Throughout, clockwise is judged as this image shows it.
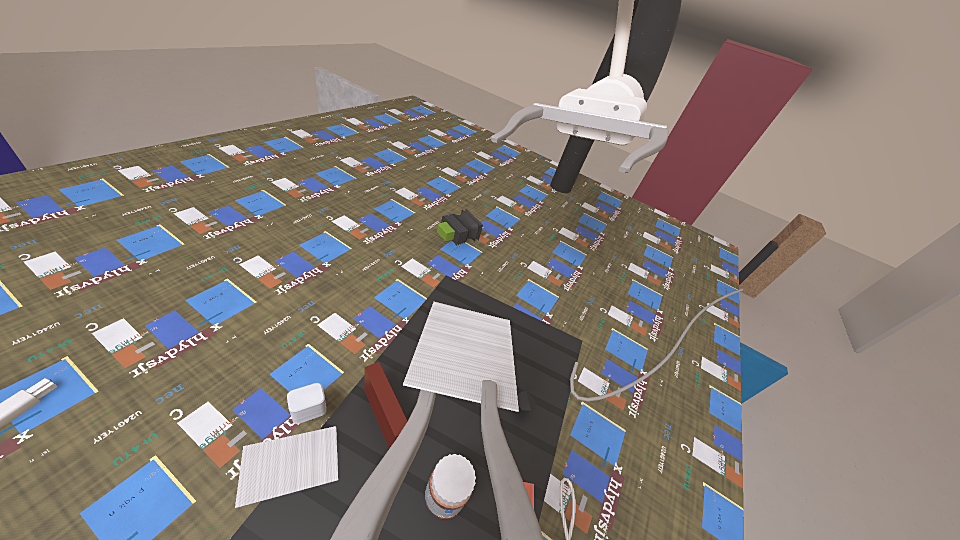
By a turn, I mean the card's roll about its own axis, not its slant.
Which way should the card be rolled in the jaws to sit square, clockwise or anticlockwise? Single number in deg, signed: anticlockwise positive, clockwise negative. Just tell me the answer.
13
